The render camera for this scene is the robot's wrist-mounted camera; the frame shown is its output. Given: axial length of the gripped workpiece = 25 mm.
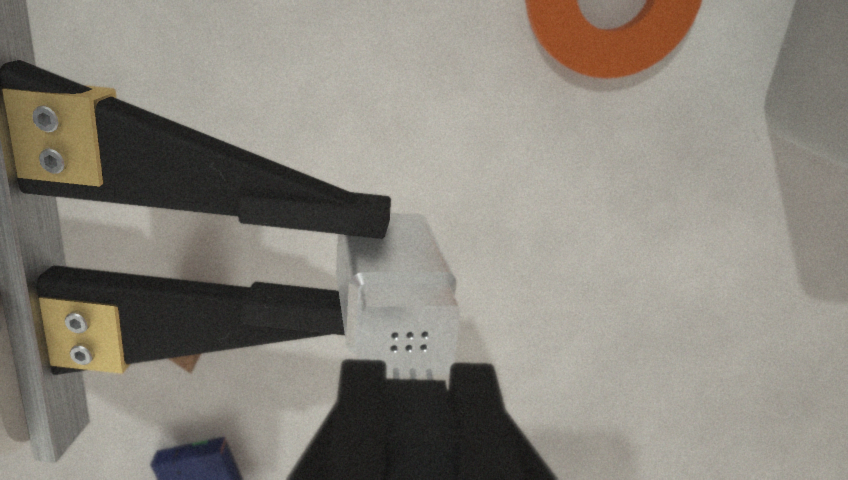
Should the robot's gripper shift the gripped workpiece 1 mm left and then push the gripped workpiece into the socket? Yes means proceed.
No. That move goes the wrong way. Swing the gripped workpiece's tail end 4° right and 15° to the far side, pivoting on its tip. Move the gripped workpiece 1 mm right. Then guide it straight in.
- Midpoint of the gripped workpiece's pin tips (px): (412, 378)
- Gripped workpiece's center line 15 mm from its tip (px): (416, 425)
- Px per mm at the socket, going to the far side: 4.9
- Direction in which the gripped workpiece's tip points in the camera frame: [-0.06, -0.20, 0.98]
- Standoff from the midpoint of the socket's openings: 9 mm
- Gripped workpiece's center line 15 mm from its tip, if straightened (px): (431, 446)
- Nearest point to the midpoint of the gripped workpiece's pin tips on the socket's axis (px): (419, 375)
